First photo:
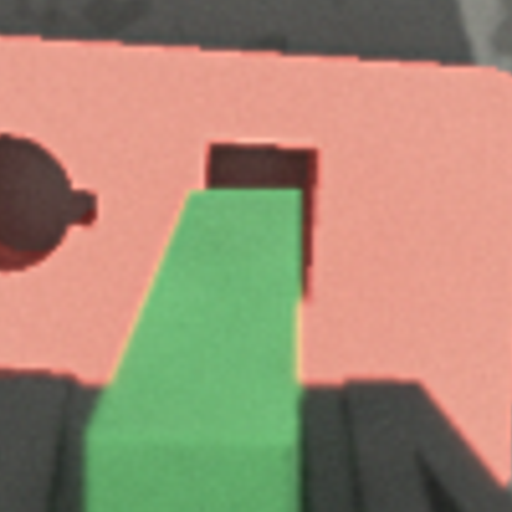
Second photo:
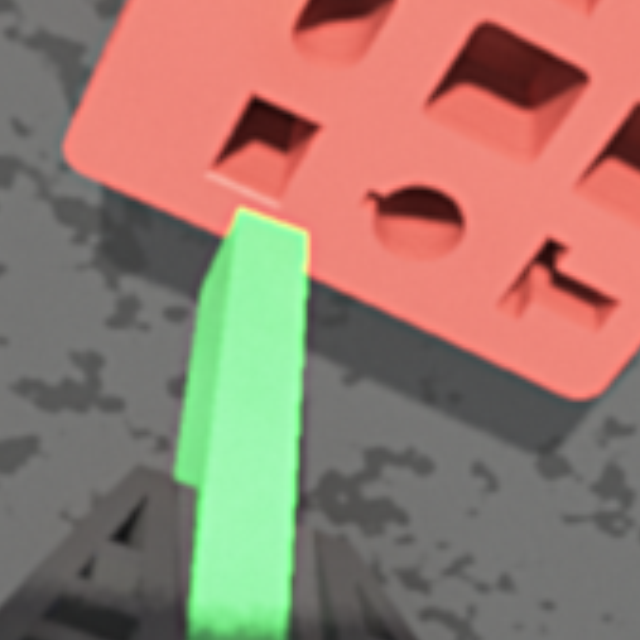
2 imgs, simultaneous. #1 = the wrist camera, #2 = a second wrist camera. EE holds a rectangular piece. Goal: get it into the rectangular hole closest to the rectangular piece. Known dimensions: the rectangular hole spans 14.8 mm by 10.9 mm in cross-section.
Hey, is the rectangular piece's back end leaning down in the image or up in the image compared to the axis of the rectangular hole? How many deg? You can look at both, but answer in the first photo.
5 degrees down
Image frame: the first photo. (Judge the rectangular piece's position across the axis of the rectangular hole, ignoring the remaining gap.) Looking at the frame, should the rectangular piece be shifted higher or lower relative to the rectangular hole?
Higher
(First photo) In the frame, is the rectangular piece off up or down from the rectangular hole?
down
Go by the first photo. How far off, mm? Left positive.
2 mm
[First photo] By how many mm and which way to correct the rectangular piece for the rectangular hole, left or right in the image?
2 mm right
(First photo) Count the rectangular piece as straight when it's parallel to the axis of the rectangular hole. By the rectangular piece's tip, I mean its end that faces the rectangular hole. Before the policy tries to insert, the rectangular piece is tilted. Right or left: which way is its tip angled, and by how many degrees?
Right, 2 degrees
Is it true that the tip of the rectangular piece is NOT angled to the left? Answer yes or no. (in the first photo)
yes
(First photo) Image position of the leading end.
(244, 266)
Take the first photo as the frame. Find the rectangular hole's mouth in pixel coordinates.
(257, 219)
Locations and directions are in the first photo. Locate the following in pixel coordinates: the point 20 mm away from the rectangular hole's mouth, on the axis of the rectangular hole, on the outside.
(261, 235)
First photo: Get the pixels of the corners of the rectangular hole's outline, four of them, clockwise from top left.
(206, 140), (319, 147), (309, 299), (196, 292)
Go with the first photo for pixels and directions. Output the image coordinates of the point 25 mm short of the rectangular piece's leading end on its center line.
(233, 331)
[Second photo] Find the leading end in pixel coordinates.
(254, 260)
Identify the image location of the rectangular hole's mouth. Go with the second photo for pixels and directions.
(264, 150)
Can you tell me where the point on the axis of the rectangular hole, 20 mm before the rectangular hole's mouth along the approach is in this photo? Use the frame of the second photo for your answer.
(246, 228)
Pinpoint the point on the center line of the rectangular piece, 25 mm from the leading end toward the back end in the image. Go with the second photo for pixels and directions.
(242, 373)
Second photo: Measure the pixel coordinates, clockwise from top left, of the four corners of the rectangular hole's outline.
(251, 94), (322, 127), (276, 204), (208, 173)
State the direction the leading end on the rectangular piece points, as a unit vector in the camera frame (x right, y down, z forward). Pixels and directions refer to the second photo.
[0.04, -0.68, 0.73]
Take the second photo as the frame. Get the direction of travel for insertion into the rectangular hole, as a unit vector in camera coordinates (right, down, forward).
[0.11, -0.73, 0.68]
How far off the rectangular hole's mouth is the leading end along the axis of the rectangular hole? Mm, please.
29 mm
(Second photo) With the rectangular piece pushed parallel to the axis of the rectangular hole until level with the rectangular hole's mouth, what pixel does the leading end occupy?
(279, 144)
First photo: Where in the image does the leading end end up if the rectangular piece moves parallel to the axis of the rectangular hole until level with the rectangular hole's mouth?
(242, 239)
